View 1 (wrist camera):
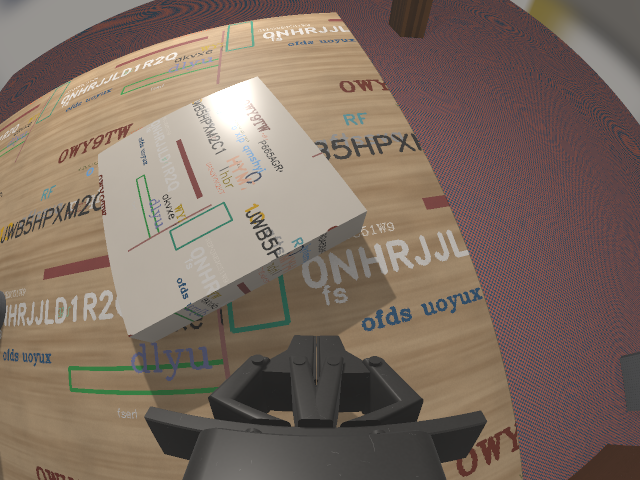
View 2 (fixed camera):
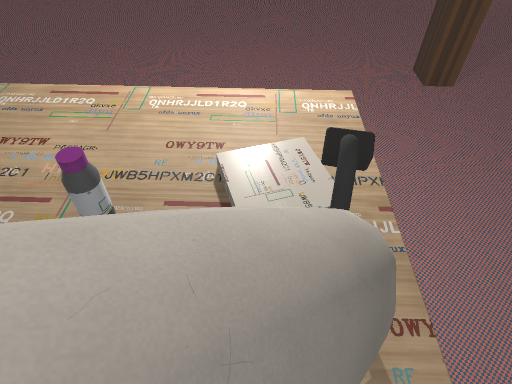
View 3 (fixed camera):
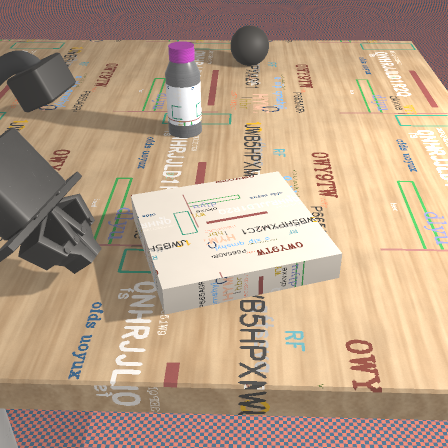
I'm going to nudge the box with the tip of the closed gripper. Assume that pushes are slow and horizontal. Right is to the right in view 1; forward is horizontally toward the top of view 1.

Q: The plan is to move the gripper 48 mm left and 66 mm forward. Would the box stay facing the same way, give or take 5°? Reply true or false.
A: true

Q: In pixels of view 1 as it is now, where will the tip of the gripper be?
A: (225, 222)
